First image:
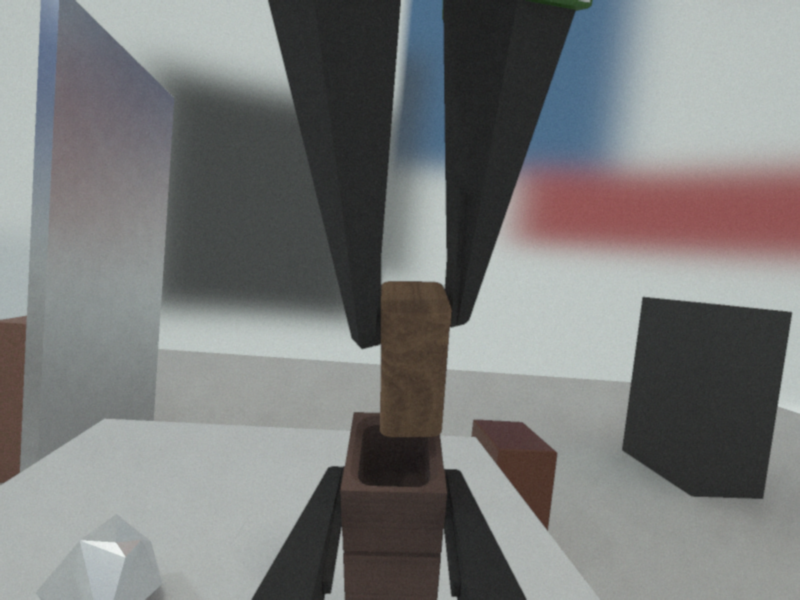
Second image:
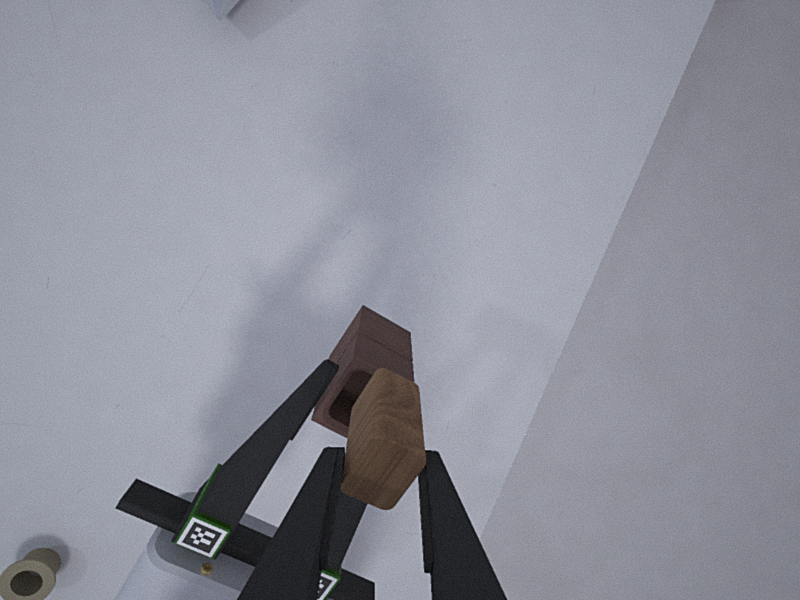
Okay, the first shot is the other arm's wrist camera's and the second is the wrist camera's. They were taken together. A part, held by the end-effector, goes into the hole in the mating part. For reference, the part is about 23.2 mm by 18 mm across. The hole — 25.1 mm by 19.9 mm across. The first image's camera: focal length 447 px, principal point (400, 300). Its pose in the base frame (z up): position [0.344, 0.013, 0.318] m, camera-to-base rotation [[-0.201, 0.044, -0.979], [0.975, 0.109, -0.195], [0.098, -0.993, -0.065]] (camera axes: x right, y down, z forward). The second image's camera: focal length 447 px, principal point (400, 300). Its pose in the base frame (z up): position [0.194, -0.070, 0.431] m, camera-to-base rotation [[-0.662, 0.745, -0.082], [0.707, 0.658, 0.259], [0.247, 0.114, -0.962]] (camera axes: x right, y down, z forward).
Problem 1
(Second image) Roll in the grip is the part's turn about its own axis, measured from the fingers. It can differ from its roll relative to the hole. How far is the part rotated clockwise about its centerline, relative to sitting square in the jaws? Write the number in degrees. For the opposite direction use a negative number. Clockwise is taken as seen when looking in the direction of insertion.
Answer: 27
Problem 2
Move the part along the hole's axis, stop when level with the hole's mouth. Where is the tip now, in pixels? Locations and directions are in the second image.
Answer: (385, 391)
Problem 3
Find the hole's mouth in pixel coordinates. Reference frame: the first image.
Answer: (394, 447)
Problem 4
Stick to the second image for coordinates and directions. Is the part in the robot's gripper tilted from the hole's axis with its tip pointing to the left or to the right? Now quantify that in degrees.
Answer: 0°
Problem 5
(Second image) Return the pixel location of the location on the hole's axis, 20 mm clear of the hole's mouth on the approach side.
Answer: (358, 440)
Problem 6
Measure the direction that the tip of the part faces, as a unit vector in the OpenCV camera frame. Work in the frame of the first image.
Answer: [-0.02, 0.92, 0.39]
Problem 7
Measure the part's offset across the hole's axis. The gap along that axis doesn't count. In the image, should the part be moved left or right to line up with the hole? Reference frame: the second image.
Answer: Left
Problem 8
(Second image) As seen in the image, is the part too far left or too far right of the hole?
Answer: Too far right
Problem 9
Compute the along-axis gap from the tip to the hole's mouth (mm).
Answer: 5.1 mm
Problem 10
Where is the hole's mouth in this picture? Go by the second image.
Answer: (362, 406)
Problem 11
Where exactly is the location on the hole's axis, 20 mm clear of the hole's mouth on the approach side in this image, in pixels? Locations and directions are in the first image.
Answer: (396, 389)
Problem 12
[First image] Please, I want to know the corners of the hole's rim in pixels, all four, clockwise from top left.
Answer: (364, 419), (427, 421), (431, 481), (356, 479)
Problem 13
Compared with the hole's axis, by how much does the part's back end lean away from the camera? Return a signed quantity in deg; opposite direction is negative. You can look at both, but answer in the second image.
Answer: 0
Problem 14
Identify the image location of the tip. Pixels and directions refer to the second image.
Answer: (385, 399)
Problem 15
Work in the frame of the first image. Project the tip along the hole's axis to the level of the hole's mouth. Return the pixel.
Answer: (409, 425)
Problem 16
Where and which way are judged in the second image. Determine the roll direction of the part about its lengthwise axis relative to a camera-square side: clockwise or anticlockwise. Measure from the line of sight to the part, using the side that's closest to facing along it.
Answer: Clockwise
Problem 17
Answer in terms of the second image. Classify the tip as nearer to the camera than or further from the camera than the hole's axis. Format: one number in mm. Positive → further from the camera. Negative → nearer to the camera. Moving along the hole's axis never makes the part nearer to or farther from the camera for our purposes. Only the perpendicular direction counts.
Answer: -7.0
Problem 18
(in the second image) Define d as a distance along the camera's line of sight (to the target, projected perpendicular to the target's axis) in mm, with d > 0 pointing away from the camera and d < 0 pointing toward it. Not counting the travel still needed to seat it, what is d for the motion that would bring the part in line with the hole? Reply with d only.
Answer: 7.0
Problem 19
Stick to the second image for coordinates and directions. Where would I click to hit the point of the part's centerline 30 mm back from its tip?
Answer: (383, 455)
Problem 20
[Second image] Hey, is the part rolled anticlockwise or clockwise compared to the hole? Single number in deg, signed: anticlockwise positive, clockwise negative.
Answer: 2
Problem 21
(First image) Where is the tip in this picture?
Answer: (409, 412)
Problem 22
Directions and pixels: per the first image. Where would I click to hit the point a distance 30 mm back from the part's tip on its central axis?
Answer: (413, 323)
